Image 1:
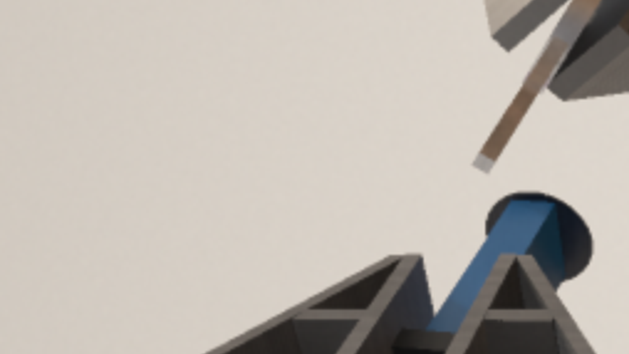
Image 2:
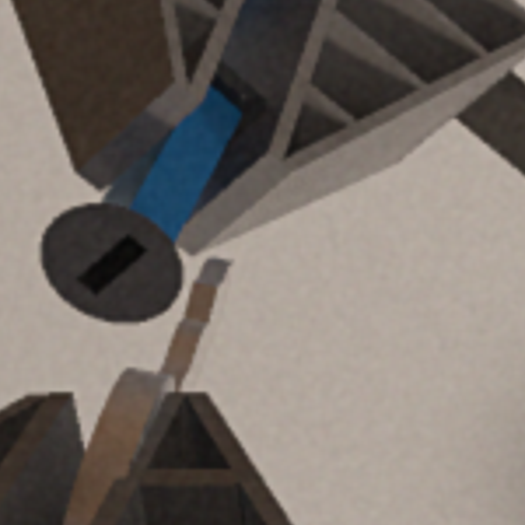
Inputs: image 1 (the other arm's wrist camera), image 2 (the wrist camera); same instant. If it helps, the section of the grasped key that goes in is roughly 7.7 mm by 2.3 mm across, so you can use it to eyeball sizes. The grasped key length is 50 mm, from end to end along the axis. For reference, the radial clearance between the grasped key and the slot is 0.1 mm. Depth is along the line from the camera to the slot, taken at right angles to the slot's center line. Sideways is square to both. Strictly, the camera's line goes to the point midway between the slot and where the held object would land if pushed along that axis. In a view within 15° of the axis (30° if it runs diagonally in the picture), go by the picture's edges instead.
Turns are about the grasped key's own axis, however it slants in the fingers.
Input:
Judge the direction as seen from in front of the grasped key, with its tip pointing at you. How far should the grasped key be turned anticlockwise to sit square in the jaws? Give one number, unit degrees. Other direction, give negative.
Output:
-15

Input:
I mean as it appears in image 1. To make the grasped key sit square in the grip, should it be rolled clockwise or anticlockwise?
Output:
Clockwise

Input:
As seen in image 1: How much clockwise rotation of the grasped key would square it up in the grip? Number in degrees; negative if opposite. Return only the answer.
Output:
15
